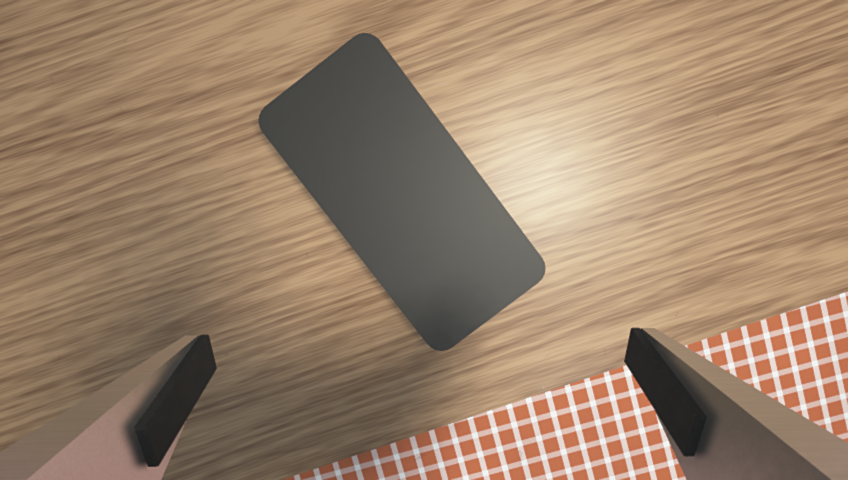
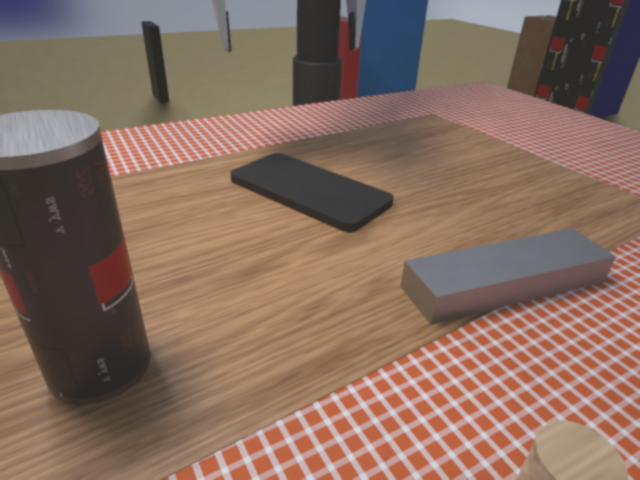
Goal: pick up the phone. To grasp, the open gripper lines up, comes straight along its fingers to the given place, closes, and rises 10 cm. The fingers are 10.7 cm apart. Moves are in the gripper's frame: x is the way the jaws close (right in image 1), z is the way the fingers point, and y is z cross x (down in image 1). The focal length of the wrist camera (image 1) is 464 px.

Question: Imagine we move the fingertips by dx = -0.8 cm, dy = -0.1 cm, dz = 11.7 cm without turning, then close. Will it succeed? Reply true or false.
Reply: false
